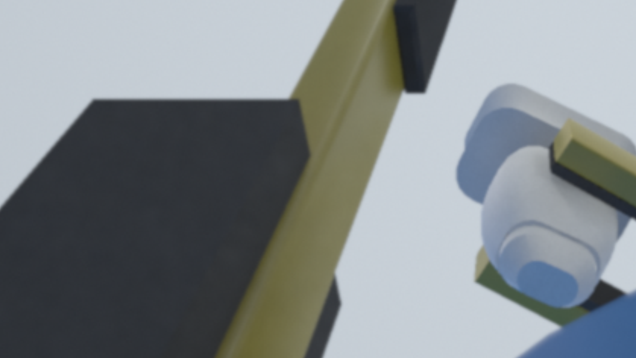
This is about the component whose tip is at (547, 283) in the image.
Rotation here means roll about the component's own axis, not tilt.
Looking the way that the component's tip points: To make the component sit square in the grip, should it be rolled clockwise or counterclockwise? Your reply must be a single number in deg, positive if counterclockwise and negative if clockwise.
5.3
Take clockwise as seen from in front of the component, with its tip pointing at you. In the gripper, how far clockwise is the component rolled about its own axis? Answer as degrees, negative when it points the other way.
-5.3
